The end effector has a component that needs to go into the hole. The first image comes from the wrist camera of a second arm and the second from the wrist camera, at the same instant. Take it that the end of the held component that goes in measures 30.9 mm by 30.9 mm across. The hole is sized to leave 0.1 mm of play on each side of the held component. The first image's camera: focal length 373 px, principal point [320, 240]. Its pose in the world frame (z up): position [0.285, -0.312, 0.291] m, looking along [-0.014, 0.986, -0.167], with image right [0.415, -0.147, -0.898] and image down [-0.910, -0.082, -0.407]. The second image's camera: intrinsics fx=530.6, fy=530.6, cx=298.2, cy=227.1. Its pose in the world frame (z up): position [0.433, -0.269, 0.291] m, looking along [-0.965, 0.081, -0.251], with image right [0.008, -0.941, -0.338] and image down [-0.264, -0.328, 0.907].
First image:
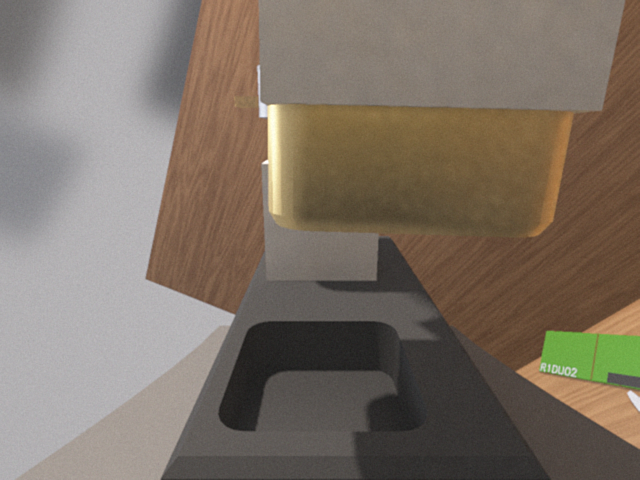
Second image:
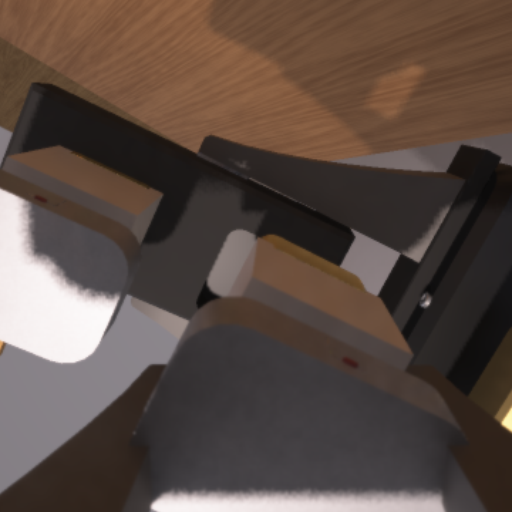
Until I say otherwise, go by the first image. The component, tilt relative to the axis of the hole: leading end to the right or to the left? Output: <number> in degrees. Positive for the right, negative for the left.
-1
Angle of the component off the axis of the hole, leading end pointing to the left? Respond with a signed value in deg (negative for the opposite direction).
1
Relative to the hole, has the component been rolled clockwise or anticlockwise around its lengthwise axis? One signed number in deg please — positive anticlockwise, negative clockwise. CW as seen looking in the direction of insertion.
-1
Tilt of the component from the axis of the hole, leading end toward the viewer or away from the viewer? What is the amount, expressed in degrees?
Toward, 1°
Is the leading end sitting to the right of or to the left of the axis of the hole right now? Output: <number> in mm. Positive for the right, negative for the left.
10
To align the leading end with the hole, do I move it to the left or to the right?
Left
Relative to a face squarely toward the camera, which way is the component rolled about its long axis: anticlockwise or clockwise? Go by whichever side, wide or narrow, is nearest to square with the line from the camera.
Anticlockwise
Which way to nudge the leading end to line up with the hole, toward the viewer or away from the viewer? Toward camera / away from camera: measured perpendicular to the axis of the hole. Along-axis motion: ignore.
Away
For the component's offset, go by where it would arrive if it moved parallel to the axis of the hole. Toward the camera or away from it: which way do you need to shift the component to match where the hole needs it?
Away
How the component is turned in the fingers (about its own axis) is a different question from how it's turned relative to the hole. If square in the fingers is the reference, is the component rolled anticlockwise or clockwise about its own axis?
Clockwise
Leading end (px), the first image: [390, 208]
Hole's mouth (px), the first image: [322, 363]
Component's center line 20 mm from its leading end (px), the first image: [402, 52]
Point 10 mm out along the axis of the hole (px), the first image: [322, 313]
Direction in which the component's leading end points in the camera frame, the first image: [-0.03, 0.96, 0.26]
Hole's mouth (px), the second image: [256, 287]
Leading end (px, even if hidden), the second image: [289, 304]
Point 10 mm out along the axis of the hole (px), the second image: [255, 299]
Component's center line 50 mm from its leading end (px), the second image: [296, 404]
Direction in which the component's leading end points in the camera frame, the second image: [-0.04, -0.20, 0.98]
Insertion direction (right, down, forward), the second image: [-0.05, -0.23, 0.97]
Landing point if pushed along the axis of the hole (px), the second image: [286, 270]
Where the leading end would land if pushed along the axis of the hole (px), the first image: [380, 385]
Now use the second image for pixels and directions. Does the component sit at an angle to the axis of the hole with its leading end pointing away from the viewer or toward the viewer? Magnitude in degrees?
Away, 2°
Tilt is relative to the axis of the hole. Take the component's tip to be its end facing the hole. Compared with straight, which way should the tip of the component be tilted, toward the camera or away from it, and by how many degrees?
Toward the camera, 2°
